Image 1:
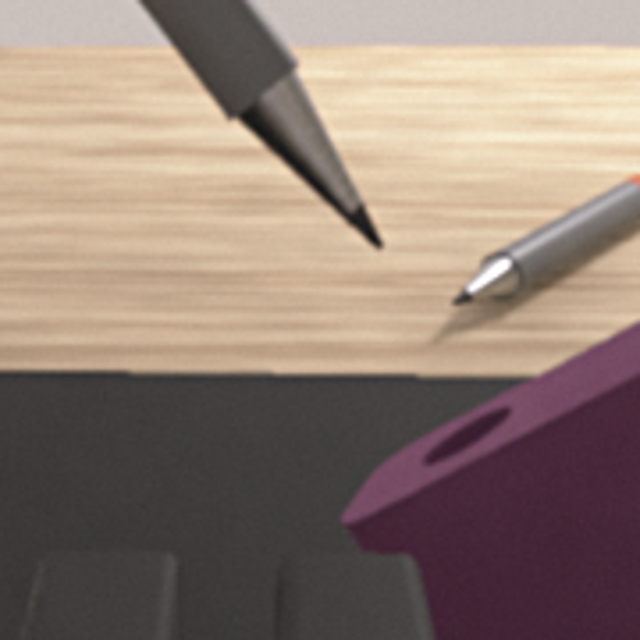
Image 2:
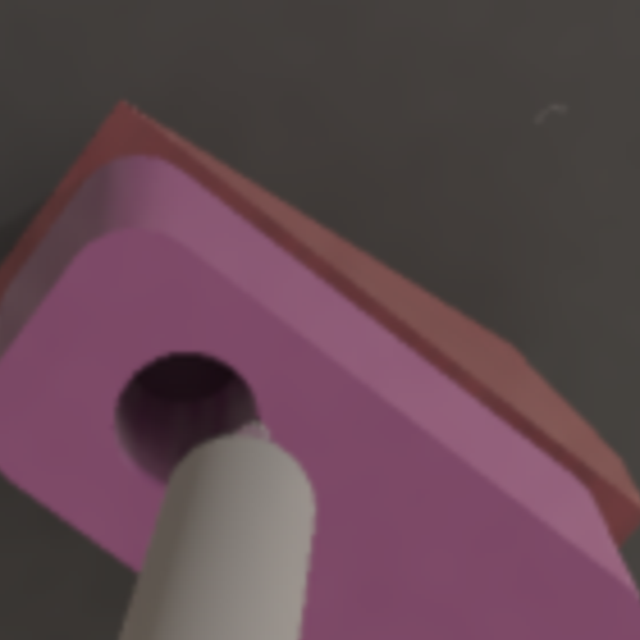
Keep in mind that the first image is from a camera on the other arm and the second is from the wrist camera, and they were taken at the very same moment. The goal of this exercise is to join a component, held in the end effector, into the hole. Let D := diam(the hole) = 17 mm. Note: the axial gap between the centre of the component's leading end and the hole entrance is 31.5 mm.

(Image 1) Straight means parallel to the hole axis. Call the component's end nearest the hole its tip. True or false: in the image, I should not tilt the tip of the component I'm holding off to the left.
False

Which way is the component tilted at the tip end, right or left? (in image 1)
Right

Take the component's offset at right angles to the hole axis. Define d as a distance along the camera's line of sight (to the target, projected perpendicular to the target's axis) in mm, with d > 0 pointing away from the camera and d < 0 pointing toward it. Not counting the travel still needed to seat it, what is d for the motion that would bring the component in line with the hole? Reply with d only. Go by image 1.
-10

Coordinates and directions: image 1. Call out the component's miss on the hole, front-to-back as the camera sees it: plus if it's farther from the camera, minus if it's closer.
+10 mm

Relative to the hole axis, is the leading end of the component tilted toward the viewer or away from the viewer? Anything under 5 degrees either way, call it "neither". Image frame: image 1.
neither
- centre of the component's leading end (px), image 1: x=381, y=248
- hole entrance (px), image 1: x=466, y=436
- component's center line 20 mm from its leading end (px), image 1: x=305, y=146
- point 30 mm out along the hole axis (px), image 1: x=367, y=276
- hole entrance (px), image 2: x=186, y=424
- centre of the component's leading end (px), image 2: x=257, y=427
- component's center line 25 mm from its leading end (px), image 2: x=242, y=494
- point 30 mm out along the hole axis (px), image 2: x=189, y=502
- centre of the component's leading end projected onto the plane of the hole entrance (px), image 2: x=247, y=350
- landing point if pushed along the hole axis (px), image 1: x=481, y=412

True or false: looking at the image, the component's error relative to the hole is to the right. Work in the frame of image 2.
True

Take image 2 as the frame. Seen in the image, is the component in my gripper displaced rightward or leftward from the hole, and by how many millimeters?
Rightward, 8 mm
